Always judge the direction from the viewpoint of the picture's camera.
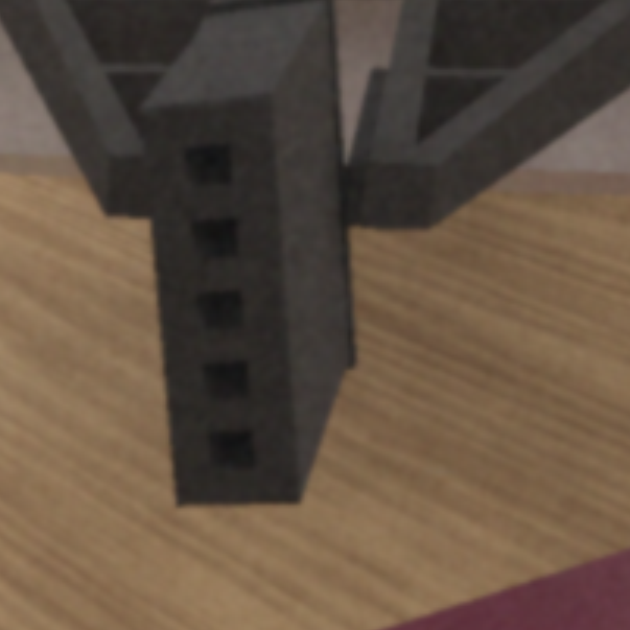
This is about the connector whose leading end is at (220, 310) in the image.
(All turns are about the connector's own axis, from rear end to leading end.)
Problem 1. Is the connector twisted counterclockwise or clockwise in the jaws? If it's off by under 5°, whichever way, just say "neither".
Counterclockwise
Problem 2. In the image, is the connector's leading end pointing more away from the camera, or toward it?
Toward
